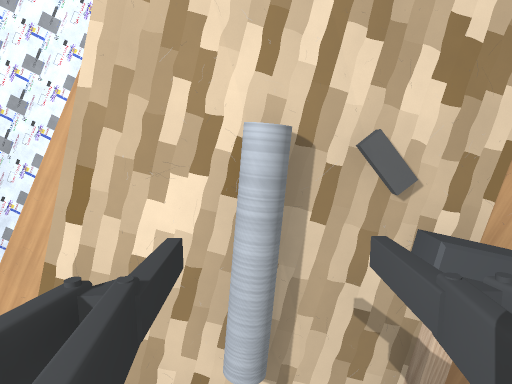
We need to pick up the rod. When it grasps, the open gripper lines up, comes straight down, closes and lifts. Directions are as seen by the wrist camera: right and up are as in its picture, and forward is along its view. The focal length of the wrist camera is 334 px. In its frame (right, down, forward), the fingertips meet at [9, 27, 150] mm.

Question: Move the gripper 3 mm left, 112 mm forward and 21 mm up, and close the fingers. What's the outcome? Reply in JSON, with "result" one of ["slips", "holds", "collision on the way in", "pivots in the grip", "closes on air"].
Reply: {"result": "slips"}
